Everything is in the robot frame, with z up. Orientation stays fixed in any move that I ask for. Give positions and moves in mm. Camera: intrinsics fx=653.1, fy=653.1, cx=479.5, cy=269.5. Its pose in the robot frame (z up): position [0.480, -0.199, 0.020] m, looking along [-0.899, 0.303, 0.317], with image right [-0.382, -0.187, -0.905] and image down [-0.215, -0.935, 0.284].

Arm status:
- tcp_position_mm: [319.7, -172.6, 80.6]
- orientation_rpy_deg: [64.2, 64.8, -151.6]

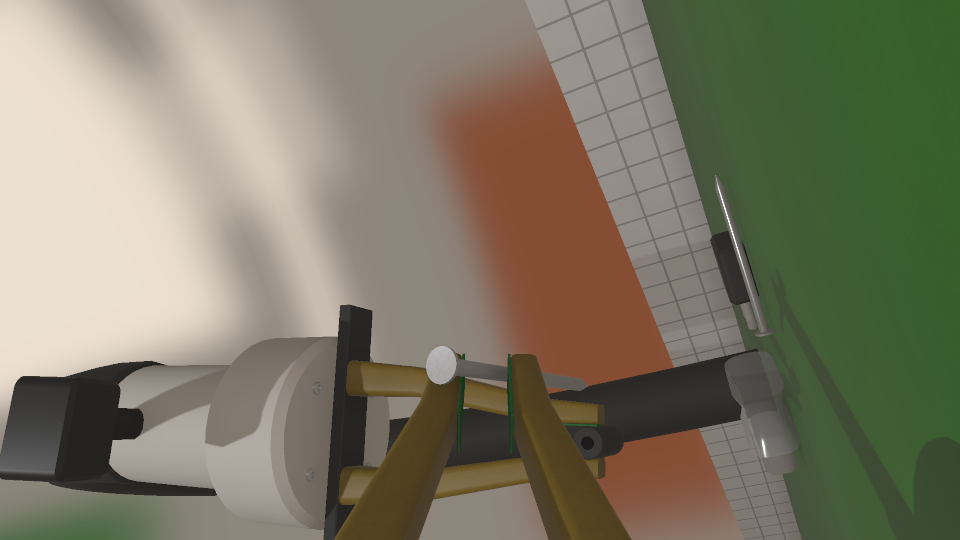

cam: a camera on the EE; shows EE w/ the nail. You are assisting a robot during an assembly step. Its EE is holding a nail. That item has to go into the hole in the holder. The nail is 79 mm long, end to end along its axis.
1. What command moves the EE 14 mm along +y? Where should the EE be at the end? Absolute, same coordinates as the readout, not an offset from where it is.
[319.7, -158.6, 80.6]
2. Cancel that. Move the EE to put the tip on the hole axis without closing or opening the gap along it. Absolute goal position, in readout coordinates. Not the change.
[319.5, -190.3, 85.7]
